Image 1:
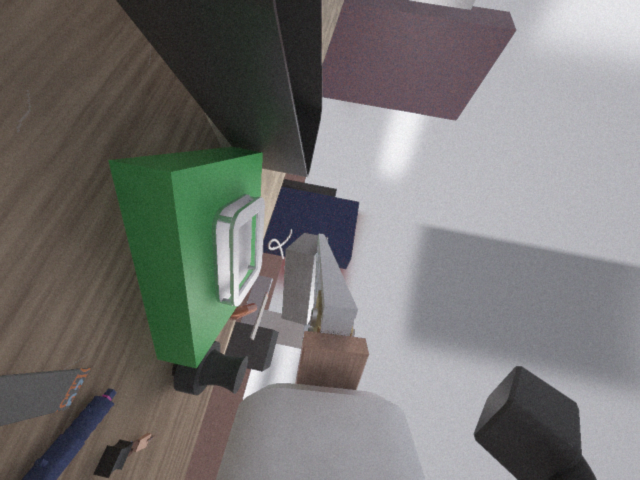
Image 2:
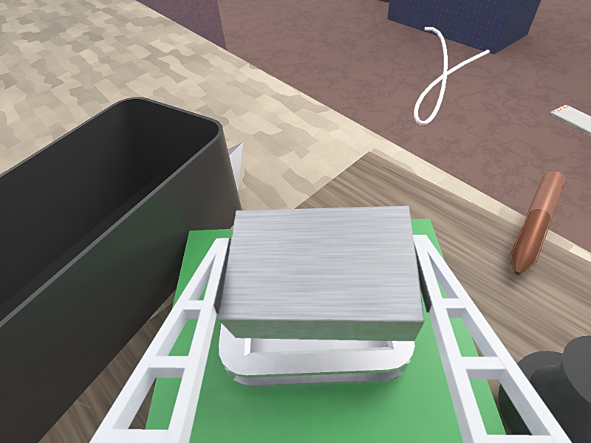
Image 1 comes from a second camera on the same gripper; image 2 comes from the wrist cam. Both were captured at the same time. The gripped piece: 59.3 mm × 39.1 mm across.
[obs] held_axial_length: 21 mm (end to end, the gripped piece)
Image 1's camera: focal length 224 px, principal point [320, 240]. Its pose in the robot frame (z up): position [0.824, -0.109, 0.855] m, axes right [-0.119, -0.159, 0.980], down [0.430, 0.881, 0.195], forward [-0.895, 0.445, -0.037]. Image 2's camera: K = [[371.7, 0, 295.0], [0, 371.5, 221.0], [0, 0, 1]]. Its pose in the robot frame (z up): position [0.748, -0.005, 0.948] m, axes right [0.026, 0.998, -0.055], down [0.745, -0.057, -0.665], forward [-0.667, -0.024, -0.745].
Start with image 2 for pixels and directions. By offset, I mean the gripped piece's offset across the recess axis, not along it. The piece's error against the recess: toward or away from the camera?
Toward
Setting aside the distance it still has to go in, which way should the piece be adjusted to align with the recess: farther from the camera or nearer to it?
Farther
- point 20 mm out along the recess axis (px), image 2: [315, 283]
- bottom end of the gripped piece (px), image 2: [322, 285]
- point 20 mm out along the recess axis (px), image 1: [272, 256]
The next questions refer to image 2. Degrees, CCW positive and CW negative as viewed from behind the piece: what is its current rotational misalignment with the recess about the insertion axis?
-5°
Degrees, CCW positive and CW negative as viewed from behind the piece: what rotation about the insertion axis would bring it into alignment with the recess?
5°
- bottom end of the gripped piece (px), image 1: [293, 273]
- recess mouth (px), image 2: [315, 306]
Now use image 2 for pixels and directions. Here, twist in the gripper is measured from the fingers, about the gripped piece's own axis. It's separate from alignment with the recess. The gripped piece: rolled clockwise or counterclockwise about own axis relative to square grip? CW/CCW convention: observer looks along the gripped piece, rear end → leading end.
clockwise
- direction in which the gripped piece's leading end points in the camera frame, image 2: [0.13, 0.54, 0.83]
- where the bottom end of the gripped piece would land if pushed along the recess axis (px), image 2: [322, 336]
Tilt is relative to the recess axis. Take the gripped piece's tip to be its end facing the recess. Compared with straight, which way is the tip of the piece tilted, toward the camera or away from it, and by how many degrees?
Away from the camera, 9°
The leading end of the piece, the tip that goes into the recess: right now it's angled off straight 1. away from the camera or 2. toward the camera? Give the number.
1
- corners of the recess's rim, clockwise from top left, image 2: [254, 273], [373, 267], [388, 345], [249, 351]
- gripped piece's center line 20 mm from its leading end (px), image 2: [318, 260]
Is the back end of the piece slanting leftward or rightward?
It slants leftward.
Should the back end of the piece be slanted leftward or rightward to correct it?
It should be slanted rightward.
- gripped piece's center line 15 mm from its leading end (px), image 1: [310, 278]
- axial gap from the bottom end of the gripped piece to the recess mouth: 42.6 mm
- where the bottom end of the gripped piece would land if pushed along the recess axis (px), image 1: [242, 263]
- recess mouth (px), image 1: [249, 252]
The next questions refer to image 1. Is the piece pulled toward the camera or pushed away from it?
pulled
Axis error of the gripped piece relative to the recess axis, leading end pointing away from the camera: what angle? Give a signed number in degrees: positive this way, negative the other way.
10
